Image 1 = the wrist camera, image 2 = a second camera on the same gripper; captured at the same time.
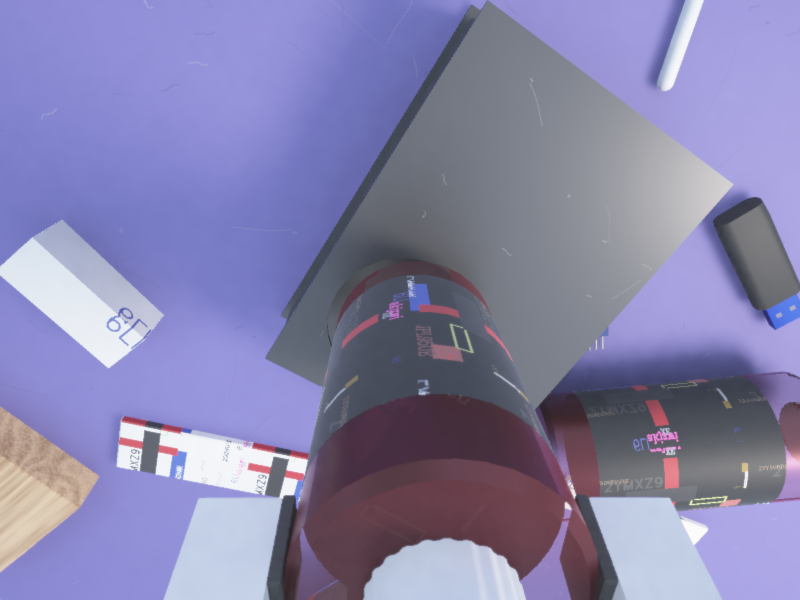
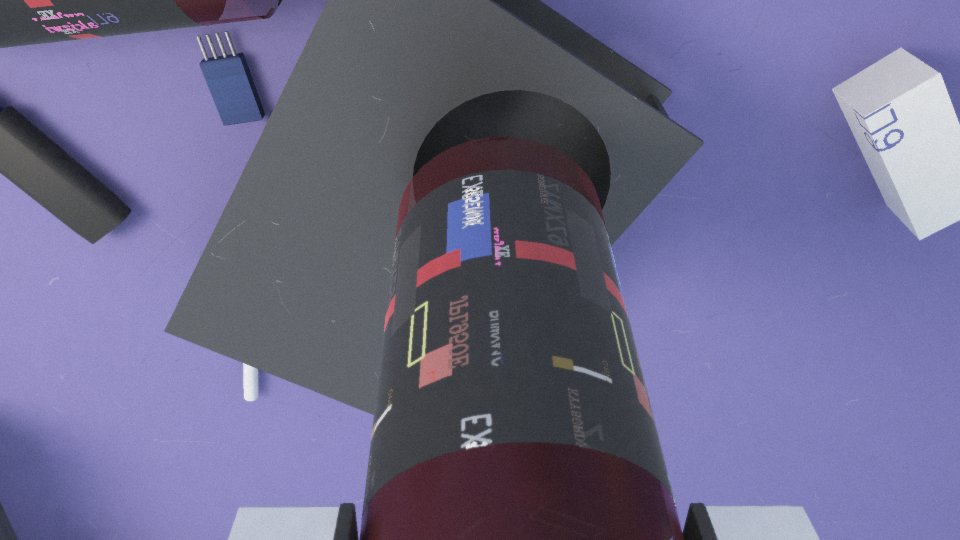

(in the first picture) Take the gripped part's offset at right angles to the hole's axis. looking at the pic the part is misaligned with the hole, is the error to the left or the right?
to the right
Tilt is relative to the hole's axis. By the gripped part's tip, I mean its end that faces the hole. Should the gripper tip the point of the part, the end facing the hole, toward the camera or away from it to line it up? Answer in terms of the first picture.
Toward the camera
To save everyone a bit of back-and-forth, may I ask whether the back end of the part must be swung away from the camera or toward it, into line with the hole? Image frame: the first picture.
Away
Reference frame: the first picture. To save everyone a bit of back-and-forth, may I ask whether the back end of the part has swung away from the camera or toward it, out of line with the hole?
Toward
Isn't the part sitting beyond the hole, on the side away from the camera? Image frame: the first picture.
No
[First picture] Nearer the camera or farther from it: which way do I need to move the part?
Farther from it.
